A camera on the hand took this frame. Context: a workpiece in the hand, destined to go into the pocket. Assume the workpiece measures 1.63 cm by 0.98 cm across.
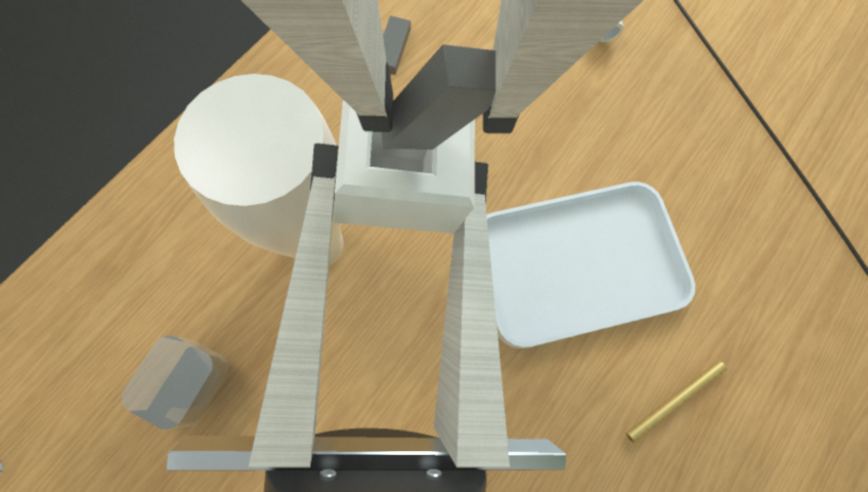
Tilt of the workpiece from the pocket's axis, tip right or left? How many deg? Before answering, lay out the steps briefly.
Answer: Tip at (406, 133)
30 mm back along its center line: (451, 92)
If it were straight, that would be at (424, 72)
The difference has a component of 31.7 px right
At about 4.11 px/mm, that's 31.7 / 4.11 = 7.7 mm
Its rear end leans asin(7.7 / 30) = 15° that way, so its tip points left
Answer: Left, 15 deg
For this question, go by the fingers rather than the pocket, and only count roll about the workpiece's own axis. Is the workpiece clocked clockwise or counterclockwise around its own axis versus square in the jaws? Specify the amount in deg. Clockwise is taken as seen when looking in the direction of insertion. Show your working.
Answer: Across its tip, its midline runs from (404, 117) to (408, 149)
Square in the fingers, that would run from (406, 118) to (406, 149)
So it's rolled about 9° counterclockwise
Answer: Counterclockwise, 9 deg
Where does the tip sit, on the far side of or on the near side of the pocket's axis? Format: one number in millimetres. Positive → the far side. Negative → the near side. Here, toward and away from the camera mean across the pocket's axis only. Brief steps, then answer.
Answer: Tip at (406, 133), pocket at (402, 149)
Gap along the axis ≈ 7.1 mm
Pushed straight in, it lands at (403, 144)
Its miss has a component of 4.5 px to the far side
Scale that way ≈ 2.85 px/mm
Offset = 4.5 / 2.85 = 1.6 mm
Answer: 1.6
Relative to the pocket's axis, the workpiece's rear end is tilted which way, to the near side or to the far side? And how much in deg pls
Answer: Near side, 4 deg
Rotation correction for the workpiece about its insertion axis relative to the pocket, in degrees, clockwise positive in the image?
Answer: +12
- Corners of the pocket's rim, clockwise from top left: (372, 126), (433, 134), (432, 172), (369, 165)
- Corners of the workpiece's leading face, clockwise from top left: (378, 116), (428, 118), (432, 149), (382, 149)
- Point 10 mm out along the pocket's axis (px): (407, 133)
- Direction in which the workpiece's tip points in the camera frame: [-0.42, 0.12, 0.90]
